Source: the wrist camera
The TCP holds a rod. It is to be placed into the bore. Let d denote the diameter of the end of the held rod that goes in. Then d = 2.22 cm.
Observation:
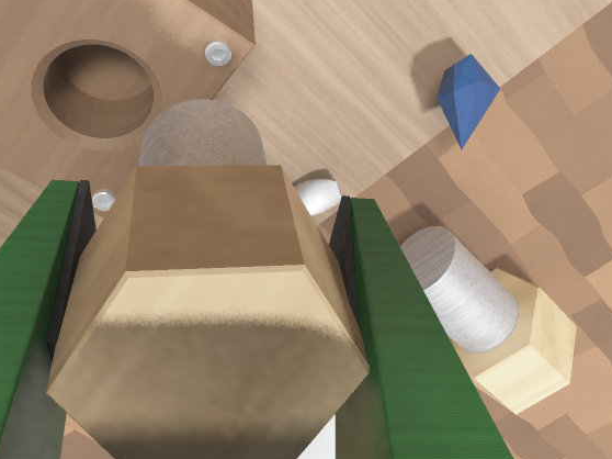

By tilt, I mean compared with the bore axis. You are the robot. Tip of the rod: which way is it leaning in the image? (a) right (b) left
b
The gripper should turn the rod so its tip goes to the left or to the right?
So the tip goes to the right.
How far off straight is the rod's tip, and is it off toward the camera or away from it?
6°, away from the camera
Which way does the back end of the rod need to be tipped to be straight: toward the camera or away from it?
The back end needs to be tipped away from the camera.
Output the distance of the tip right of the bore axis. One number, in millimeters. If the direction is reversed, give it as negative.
21
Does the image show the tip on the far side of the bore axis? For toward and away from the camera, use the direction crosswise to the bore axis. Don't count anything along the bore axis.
No
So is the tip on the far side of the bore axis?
No
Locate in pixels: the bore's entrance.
[97, 97]
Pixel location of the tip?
[203, 154]
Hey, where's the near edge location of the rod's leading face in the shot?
[214, 100]
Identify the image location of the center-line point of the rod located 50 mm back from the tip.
[213, 335]
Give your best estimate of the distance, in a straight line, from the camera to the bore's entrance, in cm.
16.8 cm
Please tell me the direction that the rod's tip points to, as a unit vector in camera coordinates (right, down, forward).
[-0.19, -0.50, 0.85]
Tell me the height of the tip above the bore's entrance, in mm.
27 mm
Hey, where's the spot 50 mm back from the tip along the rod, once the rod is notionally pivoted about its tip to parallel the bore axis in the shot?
[193, 363]
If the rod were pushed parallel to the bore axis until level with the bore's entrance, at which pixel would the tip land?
[206, 85]
